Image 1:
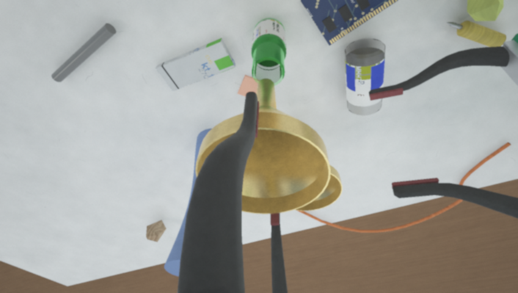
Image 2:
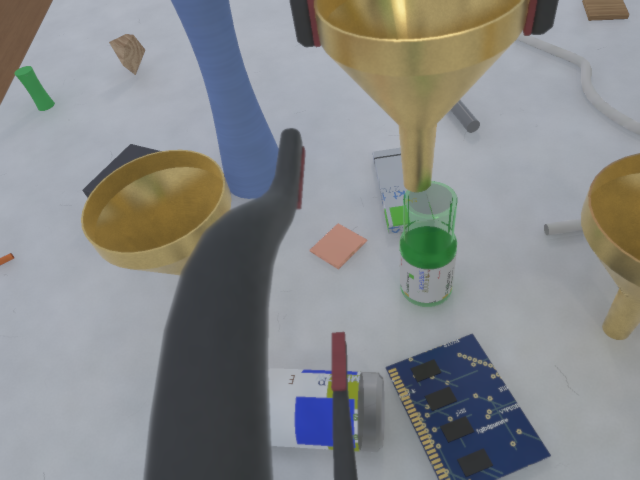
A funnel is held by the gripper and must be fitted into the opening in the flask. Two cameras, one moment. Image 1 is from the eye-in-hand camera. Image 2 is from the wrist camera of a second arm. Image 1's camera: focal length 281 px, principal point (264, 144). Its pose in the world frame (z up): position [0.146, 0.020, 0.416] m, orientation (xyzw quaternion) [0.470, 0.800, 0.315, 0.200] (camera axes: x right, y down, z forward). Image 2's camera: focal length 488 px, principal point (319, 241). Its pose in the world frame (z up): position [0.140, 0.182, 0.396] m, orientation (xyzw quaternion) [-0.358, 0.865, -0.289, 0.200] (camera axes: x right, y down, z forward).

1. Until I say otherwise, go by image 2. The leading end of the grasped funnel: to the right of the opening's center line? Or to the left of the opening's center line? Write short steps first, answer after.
Tip at (417, 182), opening at (430, 198)
Gap along the axis ≈ 6.8 mm
Pushed straight in, it lands at (417, 194)
Its miss has a component of 13.1 px to the left
Scale that way ≈ 2.42 px/mm
Offset = 13.1 / 2.42 = 5.4 mm
Answer: left
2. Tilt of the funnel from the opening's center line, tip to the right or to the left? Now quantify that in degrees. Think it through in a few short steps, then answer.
Tip at (417, 182)
50 mm back along its center line: (417, 74)
If it were straight, that would be at (419, 73)
The difference has a component of 1.5 px to the left
At about 3.03 px/mm, that's 1.5 / 3.03 = 0.5 mm
Its back end leans asin(0.5 / 50) = 1° that way, so its tip points to the right
Answer: 1° right
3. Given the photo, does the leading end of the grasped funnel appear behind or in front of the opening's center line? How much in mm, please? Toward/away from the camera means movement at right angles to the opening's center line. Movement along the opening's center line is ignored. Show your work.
Image 2: tip at (417, 182), opening at (430, 198)
Image 1: tip at (266, 85), opening at (268, 72)
Let g be the gap along the axis, d the offset away from image 2's camera, and s the offset to the right in image 2
s ≈ -5.4 mm
In image 2 it looks 6.3 mm out along the axis: 0.71 g + 0.71 d + 0.01 s = 6.3
In image 1 it looks -1.2 mm across the axis (right is positive): -0.98 d - 0.2 s = -1.2
Solving: g = 6.6 mm, d = 2.3 mm
Answer: 2.3 mm behind
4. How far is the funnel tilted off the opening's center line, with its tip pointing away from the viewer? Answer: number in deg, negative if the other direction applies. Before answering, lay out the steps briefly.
If it were straight, the funnel would be seen about 47° from end-on
It's seen about 47° from end-on
Its back end leans 47 - 47 = 0°
Answer: 0
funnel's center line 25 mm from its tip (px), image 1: (265, 108)
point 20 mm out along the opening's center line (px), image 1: (267, 89)
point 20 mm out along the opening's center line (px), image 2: (431, 162)
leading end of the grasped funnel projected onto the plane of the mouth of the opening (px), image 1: (266, 80)
